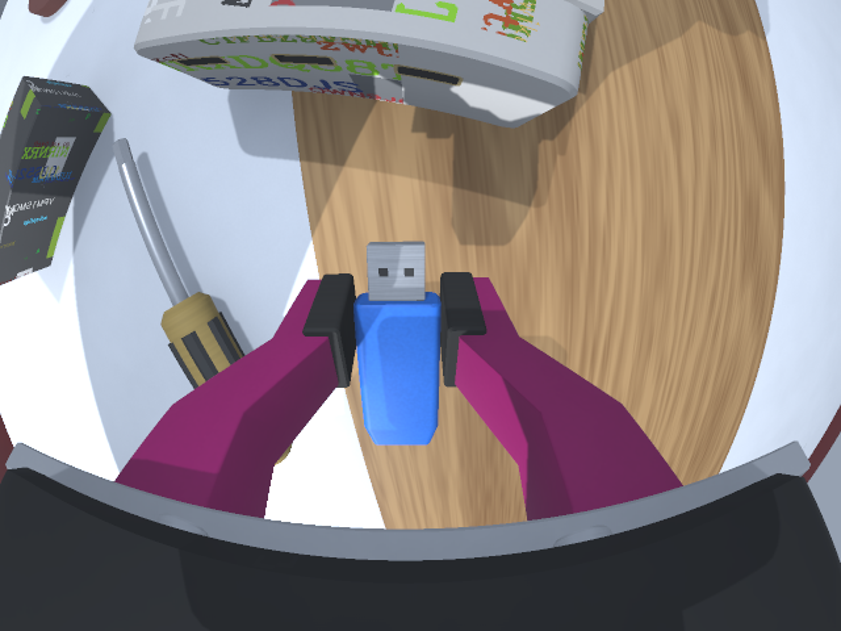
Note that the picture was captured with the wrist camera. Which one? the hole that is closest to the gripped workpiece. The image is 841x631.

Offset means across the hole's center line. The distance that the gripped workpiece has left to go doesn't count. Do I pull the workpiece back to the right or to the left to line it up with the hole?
left
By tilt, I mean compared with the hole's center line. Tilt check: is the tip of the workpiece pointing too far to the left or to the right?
left
